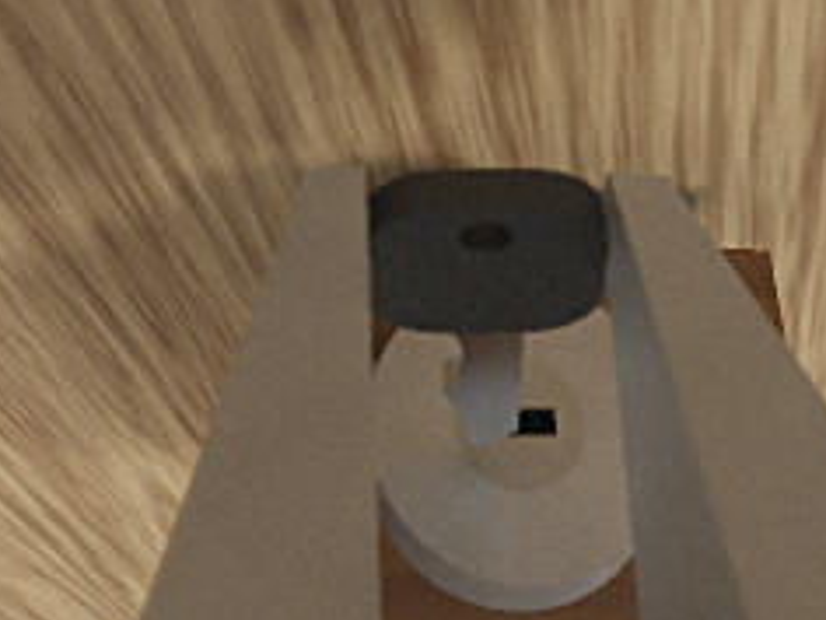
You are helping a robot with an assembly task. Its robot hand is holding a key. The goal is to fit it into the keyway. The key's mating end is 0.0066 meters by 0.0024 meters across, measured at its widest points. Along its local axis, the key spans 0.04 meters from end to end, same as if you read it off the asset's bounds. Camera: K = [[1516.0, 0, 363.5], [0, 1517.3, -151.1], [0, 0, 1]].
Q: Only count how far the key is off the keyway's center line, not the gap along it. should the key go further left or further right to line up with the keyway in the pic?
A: further right
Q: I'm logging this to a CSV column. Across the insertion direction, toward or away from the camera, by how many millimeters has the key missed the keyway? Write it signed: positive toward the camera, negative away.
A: 4.0
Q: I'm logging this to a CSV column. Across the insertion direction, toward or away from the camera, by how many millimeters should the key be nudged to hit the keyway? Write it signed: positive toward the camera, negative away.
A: -4.0
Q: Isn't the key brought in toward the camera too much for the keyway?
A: Yes
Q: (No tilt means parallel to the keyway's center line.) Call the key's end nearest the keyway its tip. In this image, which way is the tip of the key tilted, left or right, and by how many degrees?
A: Right, 6 degrees
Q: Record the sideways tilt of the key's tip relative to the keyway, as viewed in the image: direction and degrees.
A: Right, 6°
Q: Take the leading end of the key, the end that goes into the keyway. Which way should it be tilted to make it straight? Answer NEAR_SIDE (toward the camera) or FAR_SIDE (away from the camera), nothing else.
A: FAR_SIDE
